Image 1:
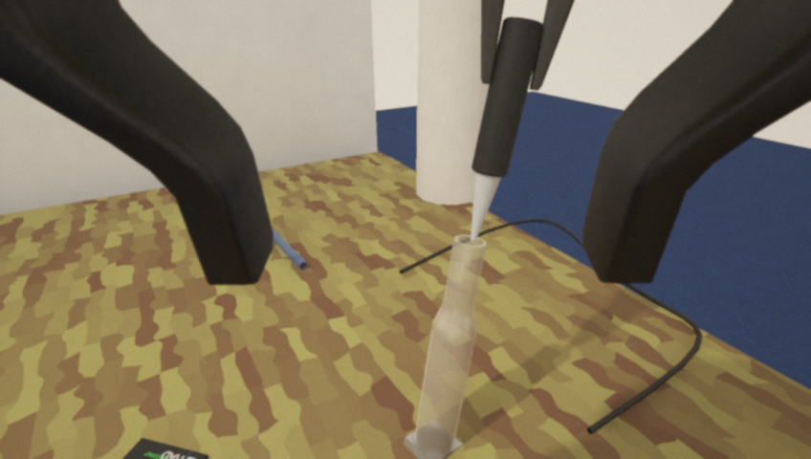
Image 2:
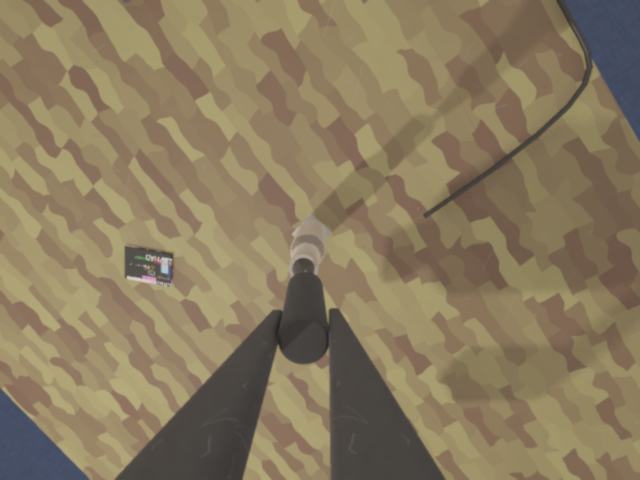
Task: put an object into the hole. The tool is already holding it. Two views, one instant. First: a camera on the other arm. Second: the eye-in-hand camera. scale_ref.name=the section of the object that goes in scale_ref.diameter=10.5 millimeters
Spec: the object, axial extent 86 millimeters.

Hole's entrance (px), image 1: [470, 240]
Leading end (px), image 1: [473, 239]
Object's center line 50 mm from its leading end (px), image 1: [500, 120]
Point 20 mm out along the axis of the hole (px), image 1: [478, 196]
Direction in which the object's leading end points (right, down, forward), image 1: [-0.17, 0.93, 0.34]
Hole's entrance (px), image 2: [303, 268]
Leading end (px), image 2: [305, 272]
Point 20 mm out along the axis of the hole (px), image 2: [301, 279]
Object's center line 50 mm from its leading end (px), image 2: [304, 303]
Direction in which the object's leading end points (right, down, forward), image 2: [-0.03, -0.14, 0.99]
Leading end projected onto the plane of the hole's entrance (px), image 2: [305, 271]
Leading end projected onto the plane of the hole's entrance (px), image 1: [472, 242]
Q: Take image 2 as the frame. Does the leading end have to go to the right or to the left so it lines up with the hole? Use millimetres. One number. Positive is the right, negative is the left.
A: -1
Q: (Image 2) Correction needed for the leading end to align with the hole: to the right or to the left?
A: Left
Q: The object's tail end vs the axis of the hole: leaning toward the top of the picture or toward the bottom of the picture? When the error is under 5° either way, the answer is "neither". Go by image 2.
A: neither
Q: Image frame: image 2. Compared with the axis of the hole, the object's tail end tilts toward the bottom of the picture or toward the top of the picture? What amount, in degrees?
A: Up, 1°
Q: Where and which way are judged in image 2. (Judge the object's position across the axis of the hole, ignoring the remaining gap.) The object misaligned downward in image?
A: Yes
